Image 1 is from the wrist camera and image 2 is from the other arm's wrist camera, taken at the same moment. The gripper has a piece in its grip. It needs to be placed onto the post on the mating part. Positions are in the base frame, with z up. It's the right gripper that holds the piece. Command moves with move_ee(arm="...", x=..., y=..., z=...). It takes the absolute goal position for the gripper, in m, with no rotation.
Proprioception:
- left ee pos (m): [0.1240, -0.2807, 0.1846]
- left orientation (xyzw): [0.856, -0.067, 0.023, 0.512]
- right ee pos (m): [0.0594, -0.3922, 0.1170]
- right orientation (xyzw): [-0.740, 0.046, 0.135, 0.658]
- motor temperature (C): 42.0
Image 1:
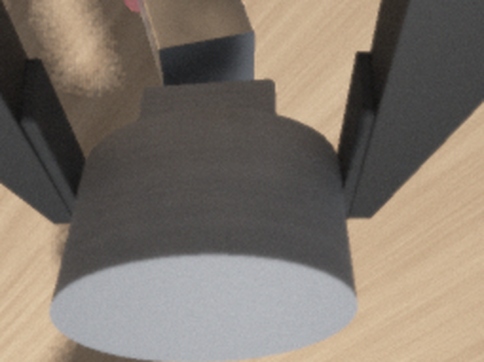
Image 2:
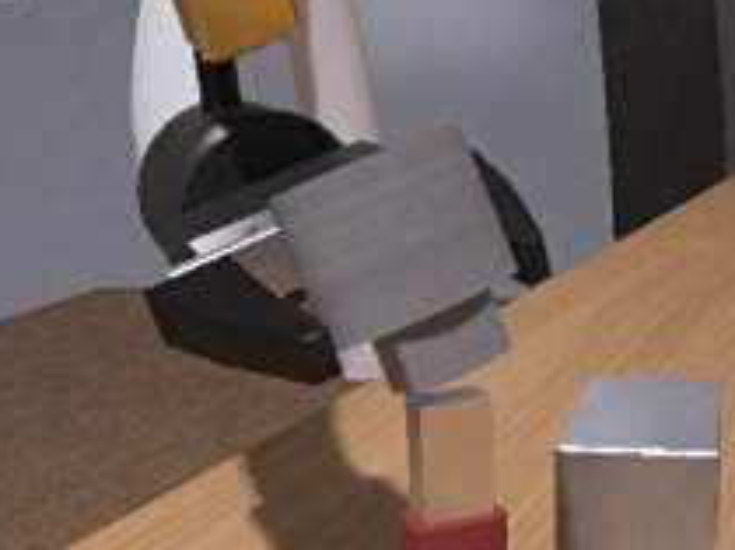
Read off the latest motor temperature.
42.0 C
